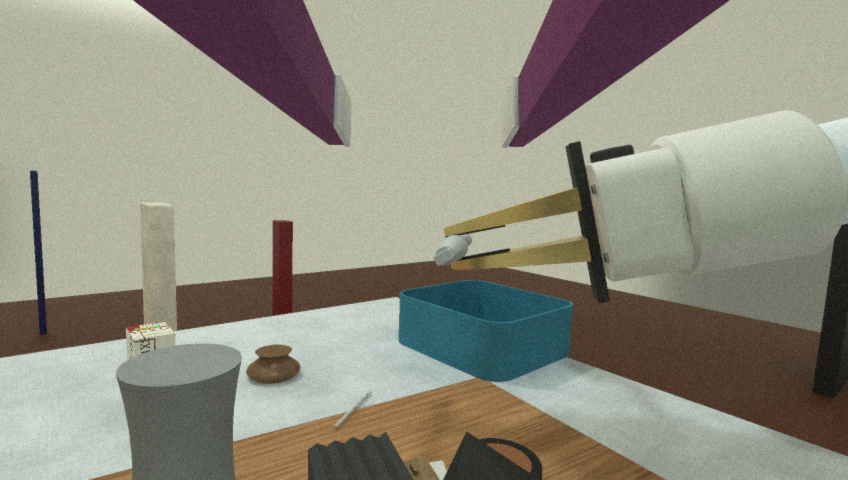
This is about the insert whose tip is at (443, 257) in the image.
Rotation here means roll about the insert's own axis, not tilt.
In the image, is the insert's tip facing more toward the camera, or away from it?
Toward
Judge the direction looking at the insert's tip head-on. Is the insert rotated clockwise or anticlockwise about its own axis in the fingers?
Anticlockwise
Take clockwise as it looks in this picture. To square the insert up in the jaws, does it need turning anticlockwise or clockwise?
Clockwise
